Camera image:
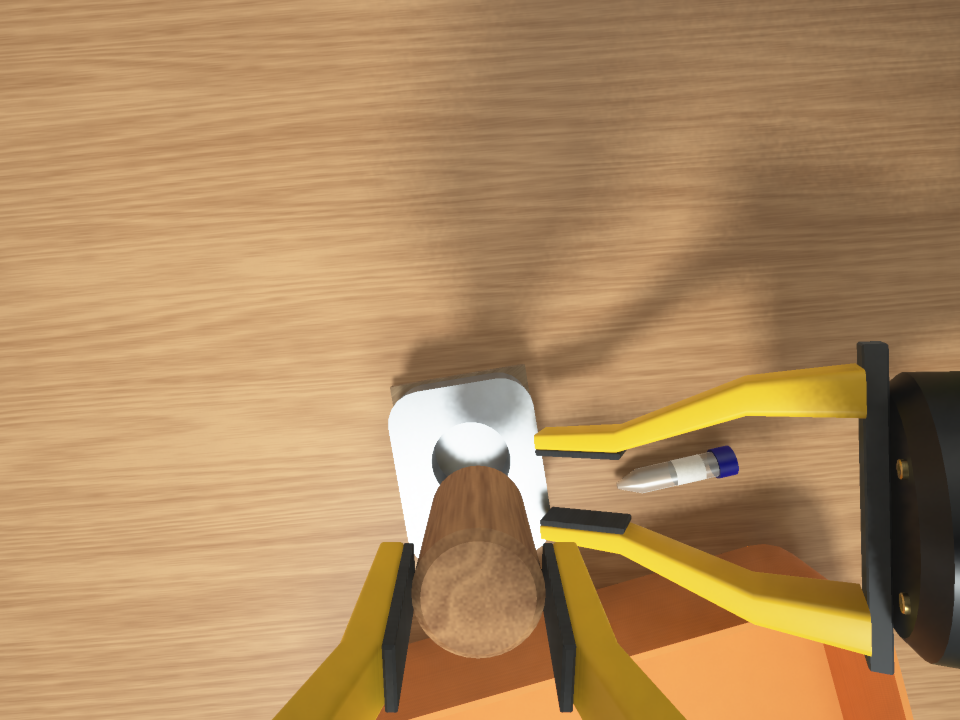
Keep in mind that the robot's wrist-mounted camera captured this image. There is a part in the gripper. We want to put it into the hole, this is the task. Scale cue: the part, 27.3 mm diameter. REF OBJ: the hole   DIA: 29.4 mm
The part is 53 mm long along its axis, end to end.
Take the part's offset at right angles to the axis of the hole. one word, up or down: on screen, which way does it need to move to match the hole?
up
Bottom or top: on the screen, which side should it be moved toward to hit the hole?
top
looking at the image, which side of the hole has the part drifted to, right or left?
right
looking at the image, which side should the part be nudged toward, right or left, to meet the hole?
left
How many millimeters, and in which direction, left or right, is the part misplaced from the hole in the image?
2.4 mm, right
